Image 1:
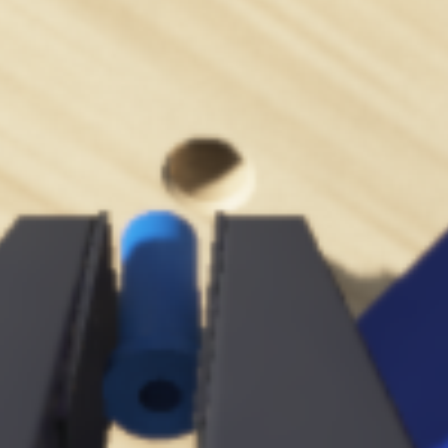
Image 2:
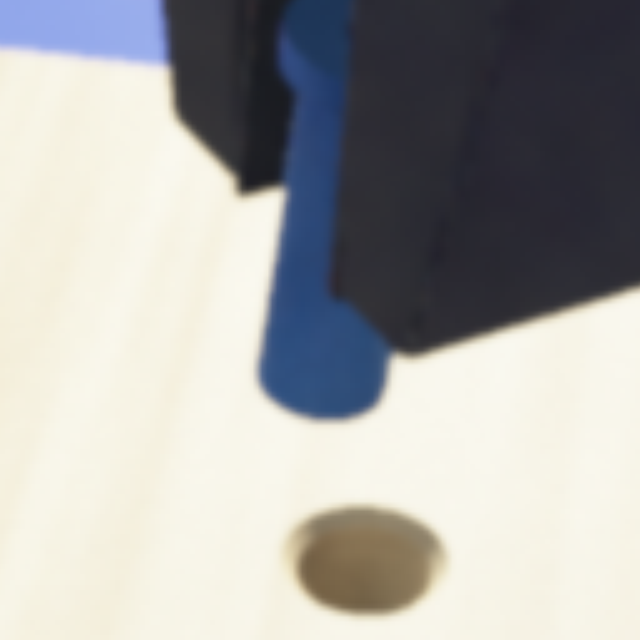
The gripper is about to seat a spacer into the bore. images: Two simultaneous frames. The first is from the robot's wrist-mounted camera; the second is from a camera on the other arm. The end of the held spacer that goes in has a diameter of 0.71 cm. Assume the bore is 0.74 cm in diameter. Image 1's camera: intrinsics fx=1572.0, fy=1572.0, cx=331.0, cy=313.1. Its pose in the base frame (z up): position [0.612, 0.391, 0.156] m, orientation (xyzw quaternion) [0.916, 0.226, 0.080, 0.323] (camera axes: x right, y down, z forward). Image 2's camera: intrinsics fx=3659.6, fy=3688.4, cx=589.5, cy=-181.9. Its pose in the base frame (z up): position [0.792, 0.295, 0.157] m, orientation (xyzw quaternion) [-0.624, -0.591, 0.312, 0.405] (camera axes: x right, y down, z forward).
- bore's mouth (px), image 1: x=208, y=175
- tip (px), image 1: x=159, y=242
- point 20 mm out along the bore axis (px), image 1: x=194, y=304
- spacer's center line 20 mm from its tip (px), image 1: x=160, y=378
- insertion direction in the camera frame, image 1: [0.00, -0.63, 0.78]
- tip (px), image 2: x=321, y=378
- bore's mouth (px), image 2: x=365, y=559
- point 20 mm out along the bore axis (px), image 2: x=389, y=249
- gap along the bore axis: 9.6 mm
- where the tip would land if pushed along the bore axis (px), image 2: x=311, y=522
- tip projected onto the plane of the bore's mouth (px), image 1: x=168, y=184
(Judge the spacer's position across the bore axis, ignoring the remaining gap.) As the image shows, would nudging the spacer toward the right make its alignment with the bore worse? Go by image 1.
No
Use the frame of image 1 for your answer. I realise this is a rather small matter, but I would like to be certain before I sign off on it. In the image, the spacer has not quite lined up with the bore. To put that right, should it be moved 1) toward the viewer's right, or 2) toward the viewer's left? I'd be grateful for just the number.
1
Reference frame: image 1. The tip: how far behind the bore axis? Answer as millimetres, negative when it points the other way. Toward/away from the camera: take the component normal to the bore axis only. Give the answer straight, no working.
1.6
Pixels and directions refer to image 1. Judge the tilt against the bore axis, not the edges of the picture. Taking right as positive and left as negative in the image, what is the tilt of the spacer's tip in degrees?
-5°
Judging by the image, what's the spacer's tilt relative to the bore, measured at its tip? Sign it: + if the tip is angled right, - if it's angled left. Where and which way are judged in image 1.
-5°
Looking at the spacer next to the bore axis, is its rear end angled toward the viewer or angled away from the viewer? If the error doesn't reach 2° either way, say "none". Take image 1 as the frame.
toward
